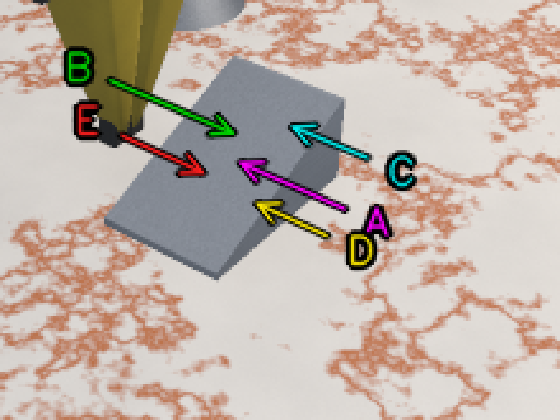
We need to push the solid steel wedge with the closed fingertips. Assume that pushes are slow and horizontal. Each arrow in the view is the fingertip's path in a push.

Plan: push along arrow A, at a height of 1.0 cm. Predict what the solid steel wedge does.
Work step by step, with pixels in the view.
The push goes from (344, 209) to (241, 163).
In the view, it goes mostly left.
The center of mass is at (242, 159).
The push's line passes through the center of mass.
Pushing left, through the center of mass, slides it with almost no turn.
Answer: It slides along with almost no turn.
